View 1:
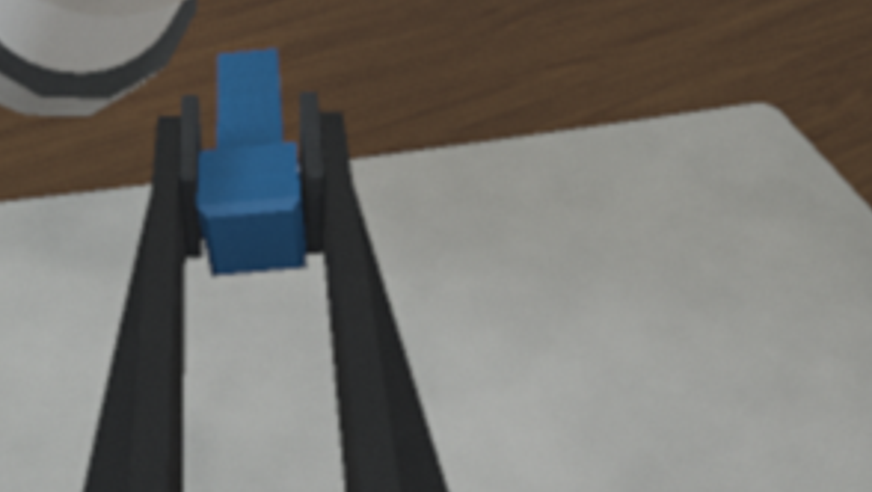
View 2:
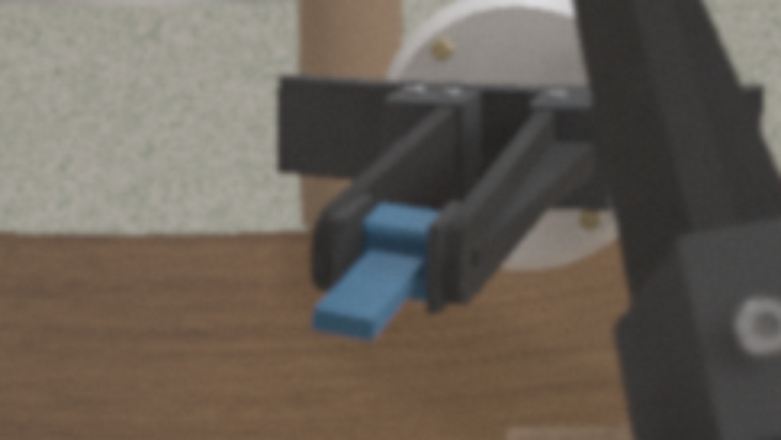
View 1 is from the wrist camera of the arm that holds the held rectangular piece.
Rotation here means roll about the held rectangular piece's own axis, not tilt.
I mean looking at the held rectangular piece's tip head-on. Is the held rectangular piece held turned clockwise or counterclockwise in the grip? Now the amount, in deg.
Clockwise, 5 deg
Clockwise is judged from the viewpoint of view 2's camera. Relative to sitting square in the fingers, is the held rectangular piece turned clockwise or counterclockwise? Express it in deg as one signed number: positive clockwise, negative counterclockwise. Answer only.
5
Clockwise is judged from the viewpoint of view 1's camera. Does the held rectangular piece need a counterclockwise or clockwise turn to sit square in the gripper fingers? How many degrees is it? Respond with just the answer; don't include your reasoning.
Clockwise, 5 deg
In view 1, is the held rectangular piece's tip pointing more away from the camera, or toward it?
Away
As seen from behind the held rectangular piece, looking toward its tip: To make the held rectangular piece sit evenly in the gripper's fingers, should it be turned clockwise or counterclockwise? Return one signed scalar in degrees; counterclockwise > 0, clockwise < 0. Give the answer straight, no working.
-5
